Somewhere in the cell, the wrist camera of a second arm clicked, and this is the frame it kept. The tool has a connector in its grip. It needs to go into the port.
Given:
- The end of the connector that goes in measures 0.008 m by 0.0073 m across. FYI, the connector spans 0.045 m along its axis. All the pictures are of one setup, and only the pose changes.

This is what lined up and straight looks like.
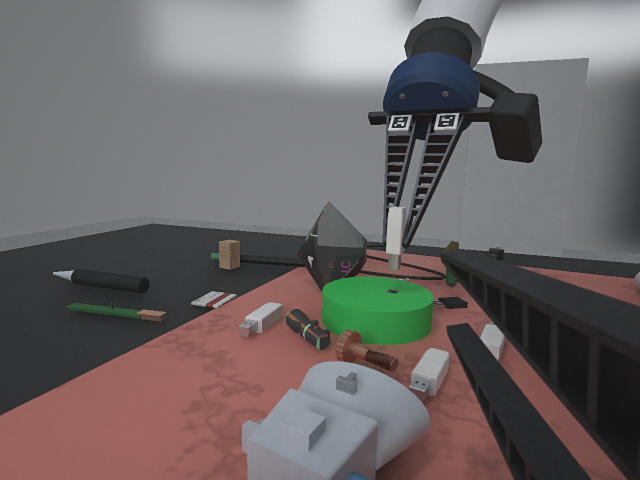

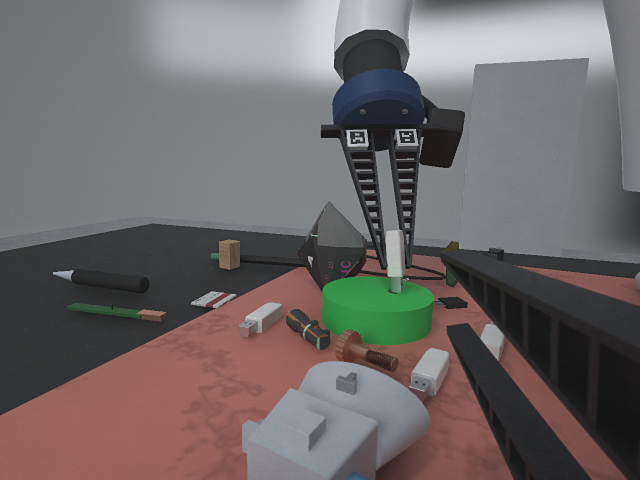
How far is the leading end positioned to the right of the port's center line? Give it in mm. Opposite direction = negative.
3.6
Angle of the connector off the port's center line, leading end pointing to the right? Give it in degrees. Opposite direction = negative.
6.5
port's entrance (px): [392, 291]

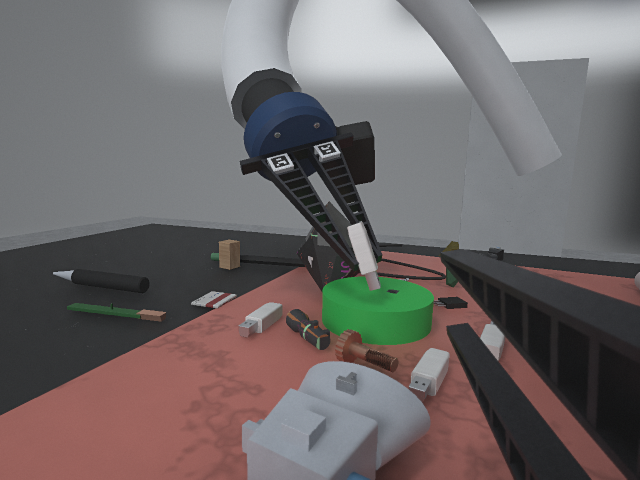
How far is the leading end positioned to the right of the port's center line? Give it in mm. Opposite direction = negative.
-11.9
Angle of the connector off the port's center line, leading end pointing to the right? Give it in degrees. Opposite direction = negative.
20.6
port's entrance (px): [392, 291]

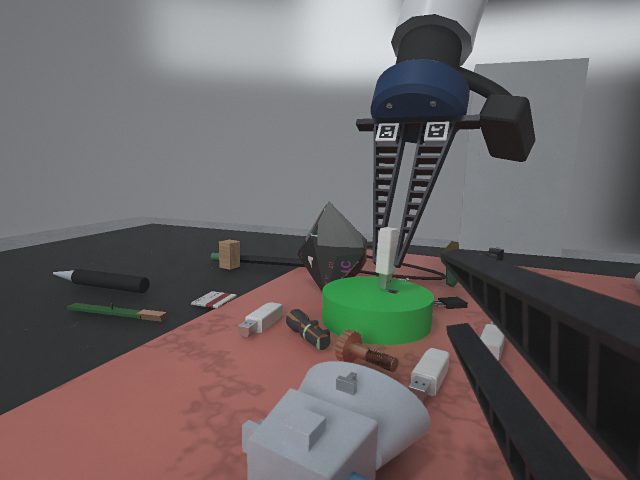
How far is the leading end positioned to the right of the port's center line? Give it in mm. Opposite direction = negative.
-6.4
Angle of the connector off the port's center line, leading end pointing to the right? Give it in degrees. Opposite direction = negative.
-1.6
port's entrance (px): [392, 291]
